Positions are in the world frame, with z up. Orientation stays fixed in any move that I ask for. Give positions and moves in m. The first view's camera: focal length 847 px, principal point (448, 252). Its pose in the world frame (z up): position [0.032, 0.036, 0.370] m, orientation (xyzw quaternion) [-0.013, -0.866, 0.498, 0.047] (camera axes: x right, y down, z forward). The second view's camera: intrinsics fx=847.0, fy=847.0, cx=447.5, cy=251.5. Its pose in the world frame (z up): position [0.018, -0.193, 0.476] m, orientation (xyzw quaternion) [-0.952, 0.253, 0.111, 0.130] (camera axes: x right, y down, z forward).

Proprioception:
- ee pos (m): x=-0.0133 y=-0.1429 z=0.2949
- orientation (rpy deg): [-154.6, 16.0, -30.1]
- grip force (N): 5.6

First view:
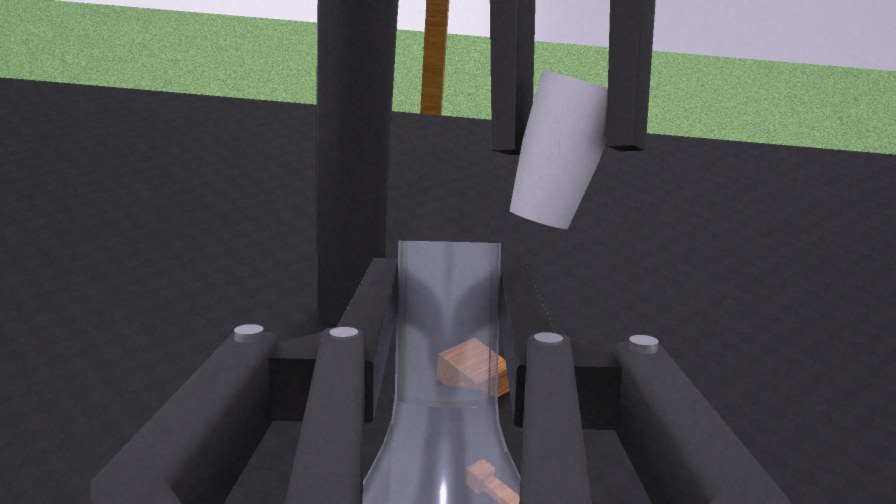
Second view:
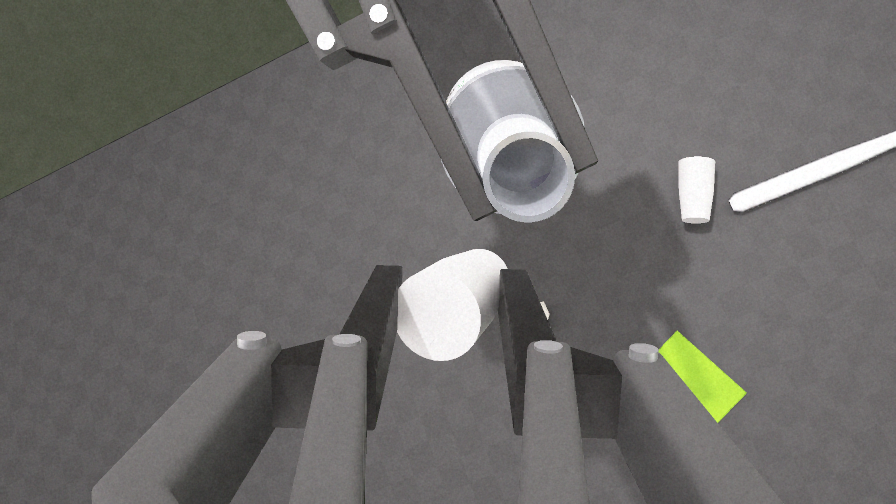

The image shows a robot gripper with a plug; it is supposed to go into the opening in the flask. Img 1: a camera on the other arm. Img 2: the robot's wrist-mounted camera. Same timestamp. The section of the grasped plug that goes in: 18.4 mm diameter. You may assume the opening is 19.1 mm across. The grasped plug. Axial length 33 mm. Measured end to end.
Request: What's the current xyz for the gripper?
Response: x=-0.0133 y=-0.1429 z=0.2949
